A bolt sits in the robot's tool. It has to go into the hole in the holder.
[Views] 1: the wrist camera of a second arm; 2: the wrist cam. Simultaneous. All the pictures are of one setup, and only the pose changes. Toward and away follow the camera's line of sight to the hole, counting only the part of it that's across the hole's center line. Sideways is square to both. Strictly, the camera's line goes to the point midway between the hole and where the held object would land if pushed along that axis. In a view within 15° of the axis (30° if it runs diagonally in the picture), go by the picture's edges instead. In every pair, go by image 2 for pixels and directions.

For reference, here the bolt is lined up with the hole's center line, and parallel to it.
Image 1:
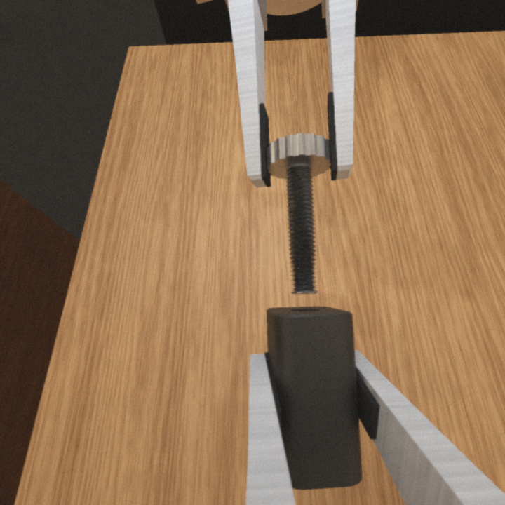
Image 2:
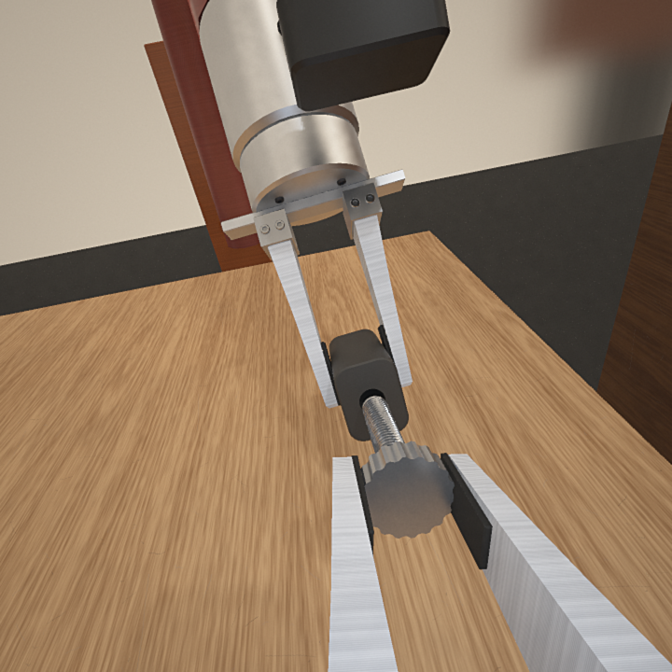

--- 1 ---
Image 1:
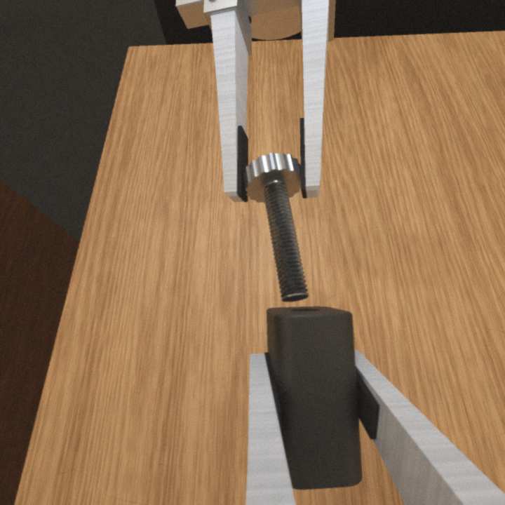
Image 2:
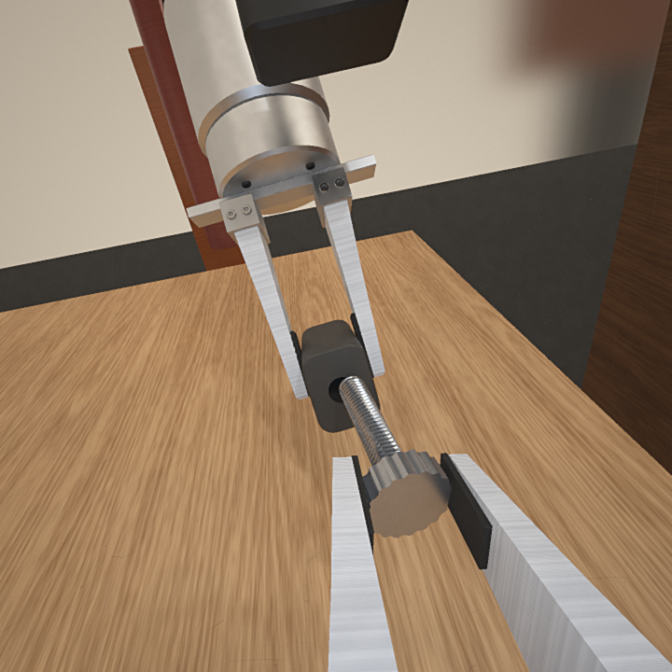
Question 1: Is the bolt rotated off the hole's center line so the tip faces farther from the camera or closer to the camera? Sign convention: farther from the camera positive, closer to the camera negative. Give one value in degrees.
-16.2
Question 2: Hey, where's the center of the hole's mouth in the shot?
(342, 390)
